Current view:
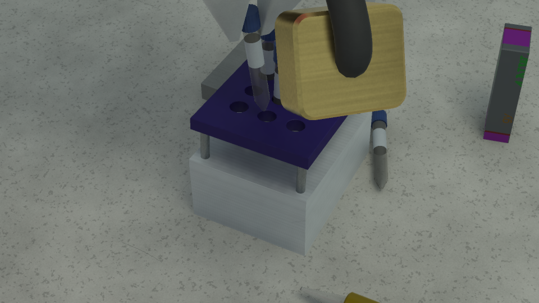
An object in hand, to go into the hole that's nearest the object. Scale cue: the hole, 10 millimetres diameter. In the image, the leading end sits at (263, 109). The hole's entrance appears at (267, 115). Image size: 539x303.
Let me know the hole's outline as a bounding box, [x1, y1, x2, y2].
[257, 110, 276, 121]
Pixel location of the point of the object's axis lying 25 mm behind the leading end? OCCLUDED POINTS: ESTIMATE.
(257, 72)
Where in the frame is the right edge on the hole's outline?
(276, 116)
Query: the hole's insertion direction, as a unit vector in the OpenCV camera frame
[-0.03, 0.77, 0.64]
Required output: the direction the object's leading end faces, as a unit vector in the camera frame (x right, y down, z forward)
[0.12, 0.72, 0.68]
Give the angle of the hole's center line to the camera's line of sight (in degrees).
52.6 deg
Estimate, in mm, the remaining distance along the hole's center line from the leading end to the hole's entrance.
4.1 mm
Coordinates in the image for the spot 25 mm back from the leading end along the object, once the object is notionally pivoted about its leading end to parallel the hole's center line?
(265, 70)
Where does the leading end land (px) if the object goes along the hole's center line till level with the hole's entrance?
(263, 116)
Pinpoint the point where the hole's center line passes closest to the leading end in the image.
(267, 109)
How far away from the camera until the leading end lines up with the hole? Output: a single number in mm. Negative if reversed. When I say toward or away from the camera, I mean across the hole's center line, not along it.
0.5
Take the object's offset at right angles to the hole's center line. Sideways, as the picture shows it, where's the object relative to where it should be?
Too far left
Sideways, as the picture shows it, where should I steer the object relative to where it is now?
Further right
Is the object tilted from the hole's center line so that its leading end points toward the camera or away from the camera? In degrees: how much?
away, 4.0 deg
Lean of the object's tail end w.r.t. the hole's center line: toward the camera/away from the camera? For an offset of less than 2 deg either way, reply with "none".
toward
